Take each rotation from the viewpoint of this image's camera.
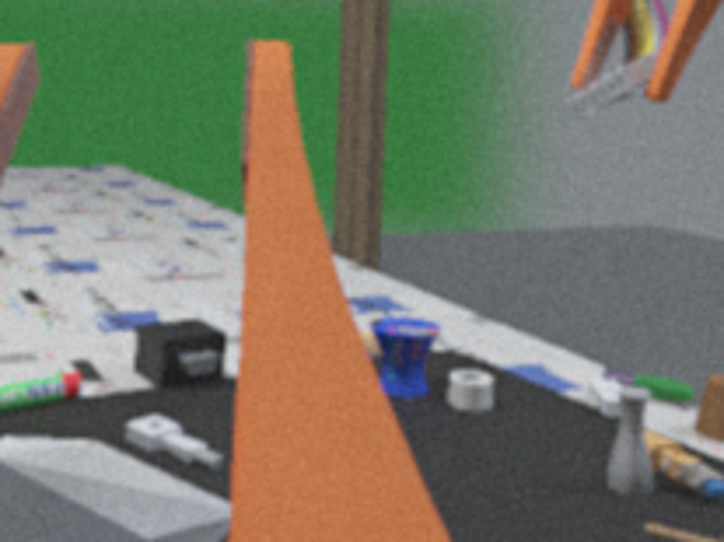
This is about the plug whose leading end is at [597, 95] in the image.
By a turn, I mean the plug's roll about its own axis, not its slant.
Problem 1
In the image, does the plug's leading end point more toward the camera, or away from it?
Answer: toward

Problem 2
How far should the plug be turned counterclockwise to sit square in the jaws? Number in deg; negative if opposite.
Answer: -29.0

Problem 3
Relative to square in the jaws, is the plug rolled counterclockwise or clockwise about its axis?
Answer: counterclockwise
